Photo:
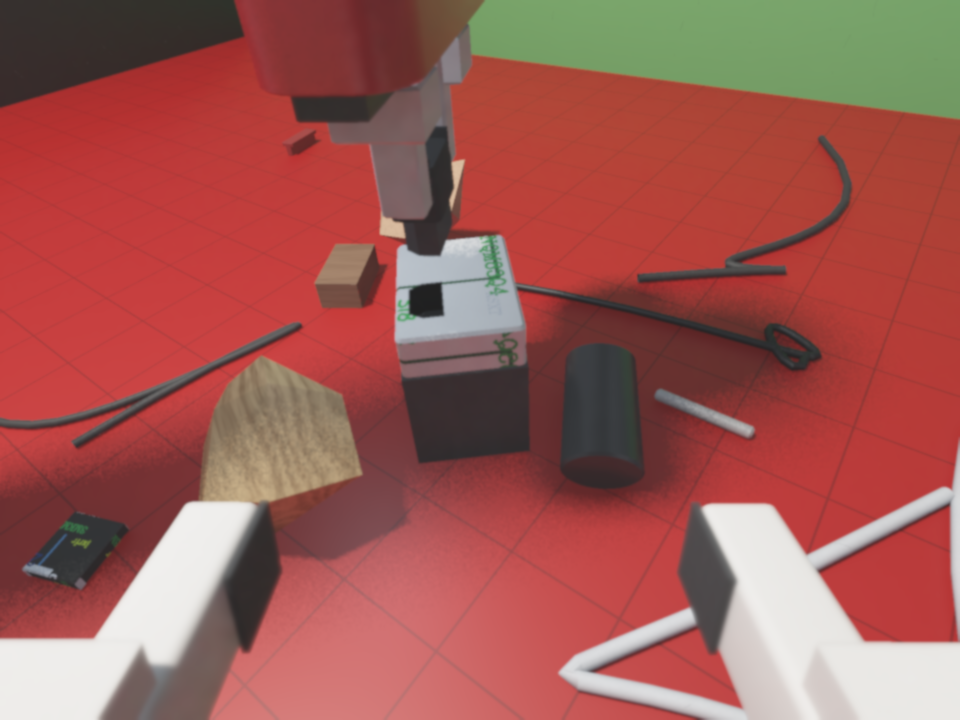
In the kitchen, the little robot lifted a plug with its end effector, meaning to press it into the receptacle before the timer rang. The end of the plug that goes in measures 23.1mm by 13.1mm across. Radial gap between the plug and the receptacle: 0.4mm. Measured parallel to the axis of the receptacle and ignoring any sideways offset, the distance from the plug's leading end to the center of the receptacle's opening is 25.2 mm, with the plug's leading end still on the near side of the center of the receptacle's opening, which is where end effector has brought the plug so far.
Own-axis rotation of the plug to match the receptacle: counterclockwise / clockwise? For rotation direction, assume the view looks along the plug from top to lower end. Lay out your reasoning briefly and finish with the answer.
Across its lower end, its midline runs from (412, 239) to (447, 239)
Matched to the receptacle, that would run from (412, 241) to (447, 237)
So it's rolled about 14° clockwise
So: Counterclockwise
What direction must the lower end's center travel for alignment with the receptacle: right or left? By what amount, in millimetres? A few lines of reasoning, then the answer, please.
Lower end at (429, 239), receptacle at (425, 300)
Gap along the axis ≈ 25.2 mm
Pushed straight in, it lands at (437, 295)
Its miss has a component of 12.2 px right
Scale that way ≈ 2.52 px/mm
Offset = 12.2 / 2.52 = 4.8 mm
So: 4.8 mm left
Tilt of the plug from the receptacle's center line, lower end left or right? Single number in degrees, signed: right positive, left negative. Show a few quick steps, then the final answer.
Lower end at (429, 239)
10 mm back along its center line: (426, 215)
If it were straight, that would be at (426, 215)
The difference has a component of 0.3 px left
At about 2.78 px/mm, that's 0.3 / 2.78 = 0.1 mm
Its top leans asin(0.1 / 10) = 1° that way, so its lower end points right
So: 1
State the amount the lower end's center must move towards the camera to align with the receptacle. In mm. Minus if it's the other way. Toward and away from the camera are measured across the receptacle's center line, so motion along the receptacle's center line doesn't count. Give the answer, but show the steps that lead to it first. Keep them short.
Lower end at (429, 239), receptacle at (425, 300)
Gap along the axis ≈ 25.2 mm
Pushed straight in, it lands at (437, 295)
Its miss has a component of 3.2 px farther from the camera
Scale that way ≈ 1.44 px/mm
Offset = 3.2 / 1.44 = 2.2 mm
So: 2.2
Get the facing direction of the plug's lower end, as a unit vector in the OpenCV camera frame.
[0.07, 0.73, 0.68]
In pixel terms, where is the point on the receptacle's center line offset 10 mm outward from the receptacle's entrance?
(422, 278)
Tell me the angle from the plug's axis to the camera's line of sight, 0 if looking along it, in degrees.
60
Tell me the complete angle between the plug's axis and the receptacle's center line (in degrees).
1
